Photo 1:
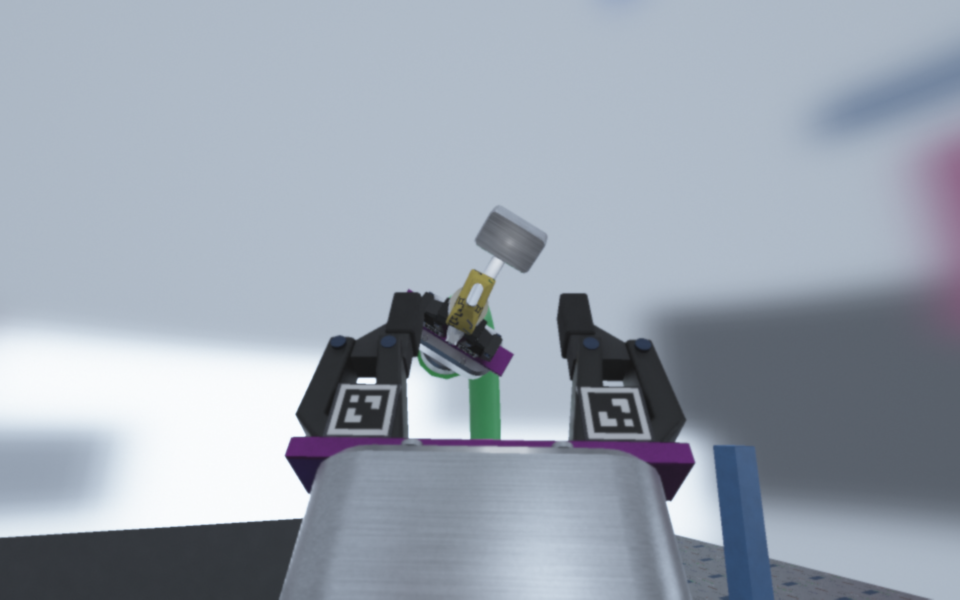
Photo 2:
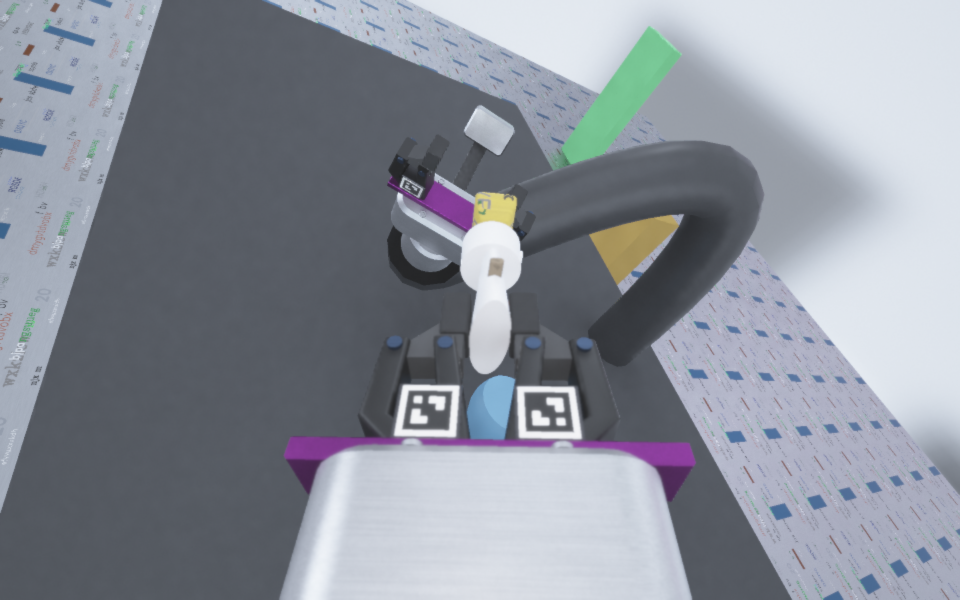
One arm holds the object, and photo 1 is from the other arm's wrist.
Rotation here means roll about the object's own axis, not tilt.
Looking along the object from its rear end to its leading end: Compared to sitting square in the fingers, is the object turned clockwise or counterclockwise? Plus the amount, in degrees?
Clockwise, 7°
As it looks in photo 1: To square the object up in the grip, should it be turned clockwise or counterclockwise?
Clockwise
